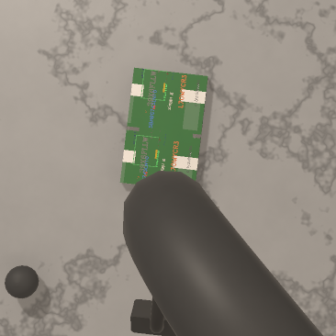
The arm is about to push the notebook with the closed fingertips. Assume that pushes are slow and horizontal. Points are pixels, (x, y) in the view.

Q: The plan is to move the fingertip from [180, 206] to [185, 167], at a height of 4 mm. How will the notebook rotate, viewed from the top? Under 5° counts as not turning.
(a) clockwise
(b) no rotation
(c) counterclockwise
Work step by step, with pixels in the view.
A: In the view, it goes mostly up.
The center of mass is at [164, 129].
The push's line passes right of the center of mass.
Pushing up, right of the center of mass, turns it counterclockwise.
Answer: c
